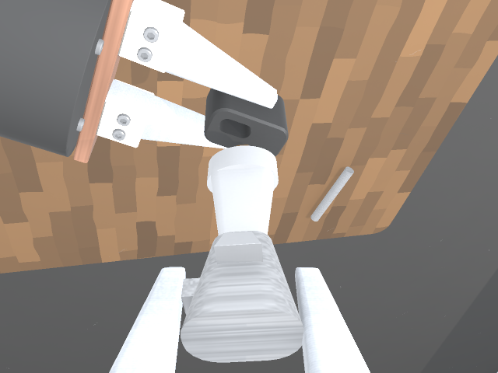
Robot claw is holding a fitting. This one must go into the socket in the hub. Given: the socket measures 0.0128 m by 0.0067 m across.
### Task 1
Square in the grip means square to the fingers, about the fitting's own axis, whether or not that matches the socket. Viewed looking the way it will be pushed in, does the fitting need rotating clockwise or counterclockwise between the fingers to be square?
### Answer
clockwise
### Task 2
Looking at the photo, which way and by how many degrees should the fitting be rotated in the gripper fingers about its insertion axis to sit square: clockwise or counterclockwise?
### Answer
clockwise, 5.1°
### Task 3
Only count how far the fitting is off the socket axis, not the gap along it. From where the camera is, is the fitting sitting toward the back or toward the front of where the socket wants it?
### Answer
back
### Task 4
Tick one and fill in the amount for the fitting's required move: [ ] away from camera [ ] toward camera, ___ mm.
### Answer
Toward camera, 7.6 mm
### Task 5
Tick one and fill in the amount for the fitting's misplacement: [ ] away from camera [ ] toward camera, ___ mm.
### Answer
Away from camera, 7.6 mm
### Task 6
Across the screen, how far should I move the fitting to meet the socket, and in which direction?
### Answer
2.7 mm to the left
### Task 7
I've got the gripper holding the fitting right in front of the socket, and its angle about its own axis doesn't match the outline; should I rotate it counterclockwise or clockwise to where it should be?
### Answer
Rotate it 28.8° clockwise.
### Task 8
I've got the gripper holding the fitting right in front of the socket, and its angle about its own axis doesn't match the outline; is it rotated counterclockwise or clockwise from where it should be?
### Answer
It's rotated 28.8° counterclockwise from where it should be.
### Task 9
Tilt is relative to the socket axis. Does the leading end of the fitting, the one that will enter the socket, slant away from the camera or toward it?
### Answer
away
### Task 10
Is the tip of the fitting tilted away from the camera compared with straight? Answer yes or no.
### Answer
yes
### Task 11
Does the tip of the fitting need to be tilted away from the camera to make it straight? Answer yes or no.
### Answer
no
